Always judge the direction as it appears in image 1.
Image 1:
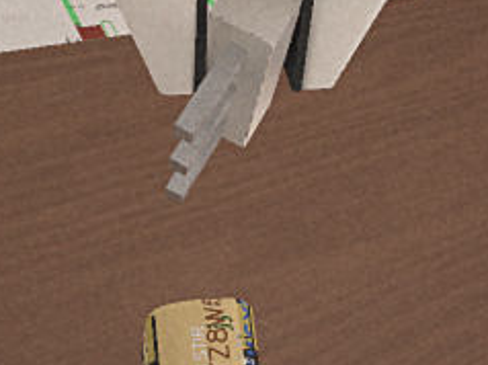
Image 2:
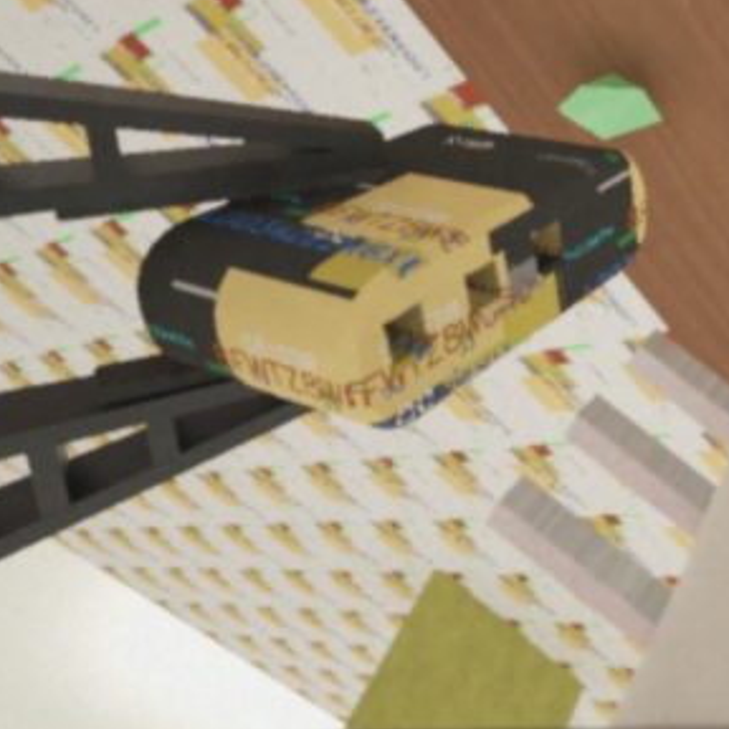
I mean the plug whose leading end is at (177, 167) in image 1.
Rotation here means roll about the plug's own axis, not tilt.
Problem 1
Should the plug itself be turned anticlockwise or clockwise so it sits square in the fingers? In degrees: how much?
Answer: 2.0° anticlockwise
